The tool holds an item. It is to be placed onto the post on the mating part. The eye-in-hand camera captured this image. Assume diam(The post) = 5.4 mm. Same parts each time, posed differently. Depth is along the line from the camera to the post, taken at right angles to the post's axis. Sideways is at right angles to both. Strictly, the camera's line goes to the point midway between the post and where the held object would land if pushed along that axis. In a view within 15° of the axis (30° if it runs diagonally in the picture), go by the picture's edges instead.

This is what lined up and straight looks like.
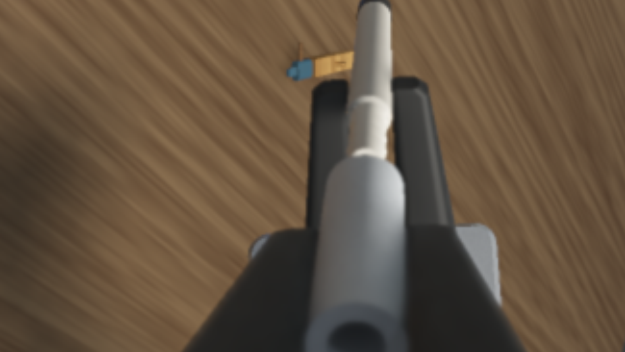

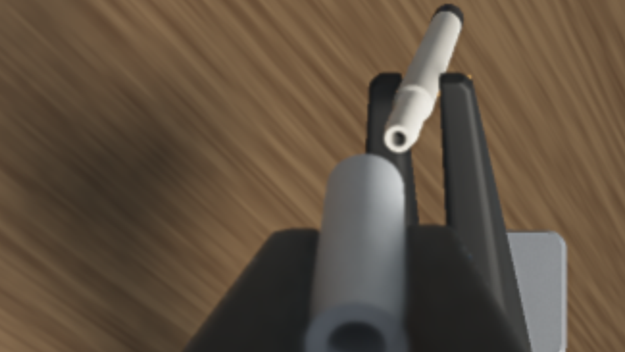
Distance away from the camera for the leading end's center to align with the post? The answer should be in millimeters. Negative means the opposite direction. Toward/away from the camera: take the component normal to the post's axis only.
+3.2
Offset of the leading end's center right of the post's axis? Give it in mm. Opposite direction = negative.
-1.6
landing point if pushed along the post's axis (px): (396, 117)
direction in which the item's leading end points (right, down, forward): [0.00, -0.46, 0.89]

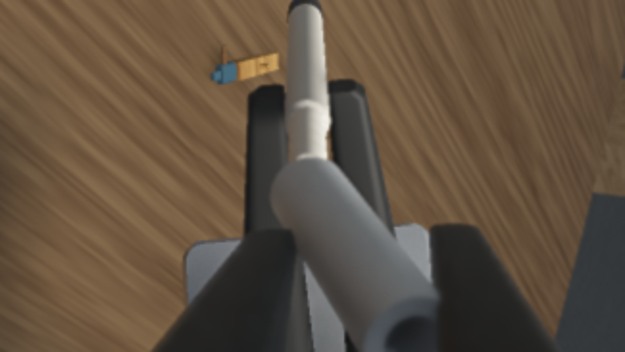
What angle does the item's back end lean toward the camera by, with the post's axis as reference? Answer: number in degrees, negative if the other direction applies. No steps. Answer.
0
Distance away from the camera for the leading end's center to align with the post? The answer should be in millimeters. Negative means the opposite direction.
0.0
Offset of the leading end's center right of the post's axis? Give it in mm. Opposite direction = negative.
-0.2
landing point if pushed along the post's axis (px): (306, 169)
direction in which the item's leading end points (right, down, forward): [-0.33, -0.44, 0.83]

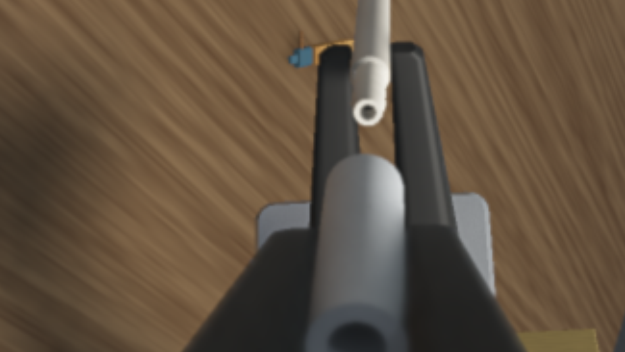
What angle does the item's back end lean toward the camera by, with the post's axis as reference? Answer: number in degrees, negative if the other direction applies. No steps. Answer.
0
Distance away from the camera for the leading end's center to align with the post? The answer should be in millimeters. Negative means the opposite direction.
0.0
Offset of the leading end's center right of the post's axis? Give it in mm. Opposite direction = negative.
0.0
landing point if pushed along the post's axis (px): (368, 112)
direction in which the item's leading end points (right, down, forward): [0.00, -0.46, 0.89]

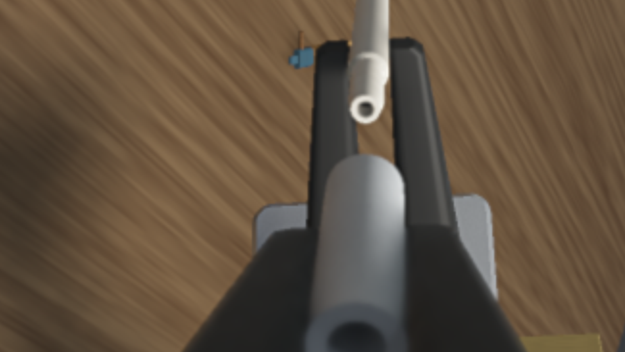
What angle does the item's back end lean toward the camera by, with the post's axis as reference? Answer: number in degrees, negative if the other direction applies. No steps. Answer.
0
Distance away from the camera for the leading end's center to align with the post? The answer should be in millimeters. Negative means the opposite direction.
-2.5
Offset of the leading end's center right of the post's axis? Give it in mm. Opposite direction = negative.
+0.5
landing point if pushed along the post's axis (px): (368, 125)
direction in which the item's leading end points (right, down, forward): [0.00, -0.46, 0.89]

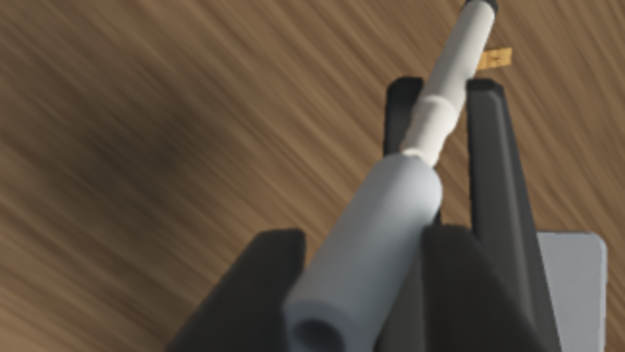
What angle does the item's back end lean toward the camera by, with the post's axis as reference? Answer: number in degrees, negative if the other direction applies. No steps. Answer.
-1
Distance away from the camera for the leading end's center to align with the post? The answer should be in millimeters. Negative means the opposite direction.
-0.1
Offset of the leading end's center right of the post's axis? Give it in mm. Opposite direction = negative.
+0.1
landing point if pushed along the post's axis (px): (414, 165)
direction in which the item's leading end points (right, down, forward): [0.24, -0.46, 0.86]

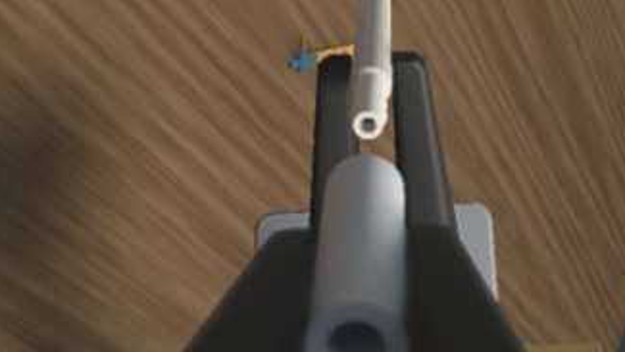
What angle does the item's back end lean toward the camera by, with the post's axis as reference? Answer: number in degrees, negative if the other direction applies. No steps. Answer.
0
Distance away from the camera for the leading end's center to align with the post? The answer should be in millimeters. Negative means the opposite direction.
-0.1
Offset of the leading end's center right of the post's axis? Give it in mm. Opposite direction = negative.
0.0
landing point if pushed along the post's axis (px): (368, 126)
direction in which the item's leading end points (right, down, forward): [0.00, -0.46, 0.89]

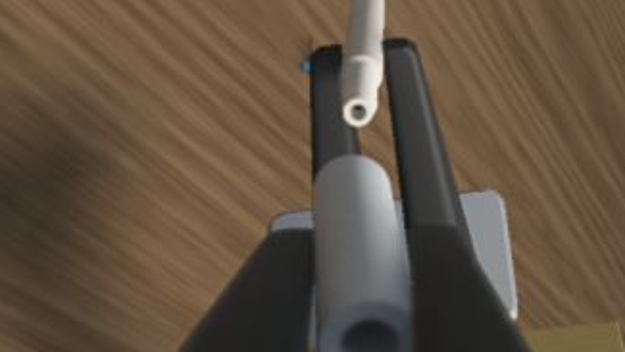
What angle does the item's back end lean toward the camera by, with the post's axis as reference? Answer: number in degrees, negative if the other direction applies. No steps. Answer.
+1
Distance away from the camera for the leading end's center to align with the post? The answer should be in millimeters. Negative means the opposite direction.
-2.2
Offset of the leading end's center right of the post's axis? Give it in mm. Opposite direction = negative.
0.0
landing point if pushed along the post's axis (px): (356, 126)
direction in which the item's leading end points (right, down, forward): [-0.07, -0.45, 0.89]
